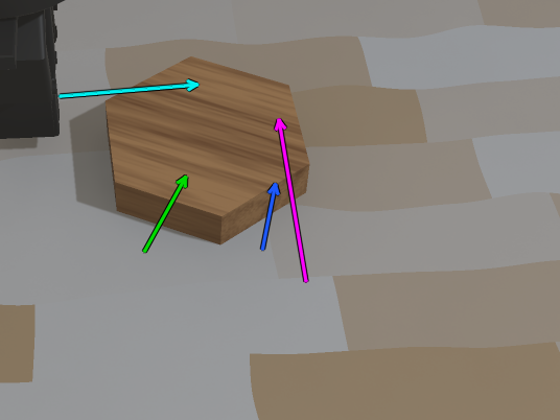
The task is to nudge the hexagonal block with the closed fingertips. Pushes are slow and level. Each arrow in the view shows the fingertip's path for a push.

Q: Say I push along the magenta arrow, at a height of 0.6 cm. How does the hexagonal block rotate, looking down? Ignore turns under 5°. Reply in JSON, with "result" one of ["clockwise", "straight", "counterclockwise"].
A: {"result": "counterclockwise"}

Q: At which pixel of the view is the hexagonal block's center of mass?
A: [205, 146]

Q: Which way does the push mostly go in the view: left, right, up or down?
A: up
